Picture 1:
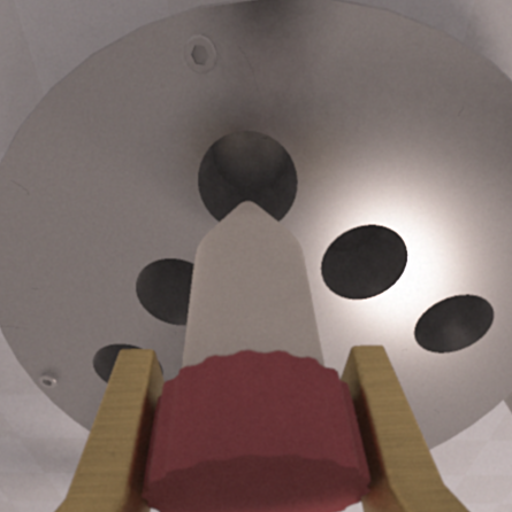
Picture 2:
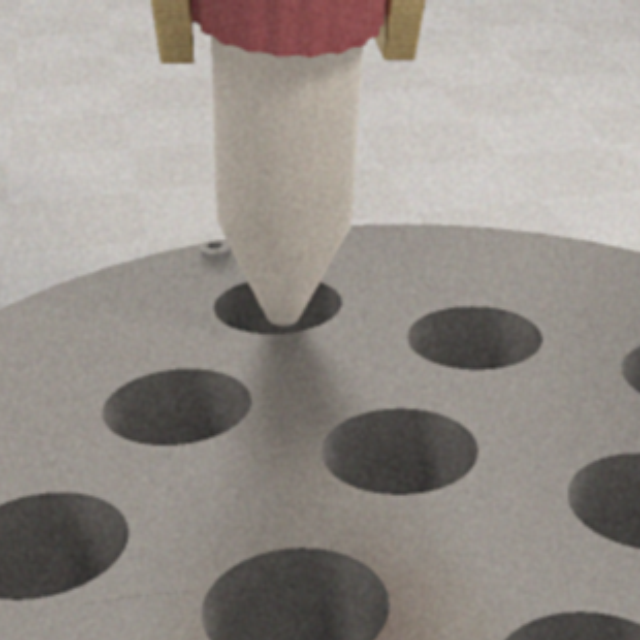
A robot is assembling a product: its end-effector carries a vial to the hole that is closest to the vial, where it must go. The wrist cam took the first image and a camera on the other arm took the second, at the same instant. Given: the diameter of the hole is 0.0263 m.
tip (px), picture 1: [248, 211]
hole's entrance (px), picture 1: [247, 185]
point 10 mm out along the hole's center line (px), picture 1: [246, 199]
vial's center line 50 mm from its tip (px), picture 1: [253, 359]
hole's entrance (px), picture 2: [278, 304]
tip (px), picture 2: [282, 316]
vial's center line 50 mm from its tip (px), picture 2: [286, 74]
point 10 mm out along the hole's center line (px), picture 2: [274, 258]
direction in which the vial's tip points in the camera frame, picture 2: [-0.08, 0.72, 0.69]
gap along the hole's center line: 0.7 mm
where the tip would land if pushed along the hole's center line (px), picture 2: [283, 319]
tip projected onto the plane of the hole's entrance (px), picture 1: [248, 210]
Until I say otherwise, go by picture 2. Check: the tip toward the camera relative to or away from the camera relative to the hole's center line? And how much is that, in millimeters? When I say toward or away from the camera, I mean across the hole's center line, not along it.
toward, 6.8 mm
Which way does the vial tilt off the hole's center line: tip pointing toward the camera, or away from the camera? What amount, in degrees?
away, 8.8°
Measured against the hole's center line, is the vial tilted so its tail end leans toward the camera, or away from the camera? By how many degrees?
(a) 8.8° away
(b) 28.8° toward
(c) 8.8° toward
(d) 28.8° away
c
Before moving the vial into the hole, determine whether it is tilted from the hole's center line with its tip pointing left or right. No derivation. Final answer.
left
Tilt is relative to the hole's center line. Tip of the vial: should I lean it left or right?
Right.
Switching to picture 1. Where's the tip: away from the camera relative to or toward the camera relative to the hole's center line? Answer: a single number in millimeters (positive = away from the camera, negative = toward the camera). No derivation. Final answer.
+6.8
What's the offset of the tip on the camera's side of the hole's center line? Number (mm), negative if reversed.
-6.8
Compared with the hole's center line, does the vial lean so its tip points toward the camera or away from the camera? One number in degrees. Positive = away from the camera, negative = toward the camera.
-8.9
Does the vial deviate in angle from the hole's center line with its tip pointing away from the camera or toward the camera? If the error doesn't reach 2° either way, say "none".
toward
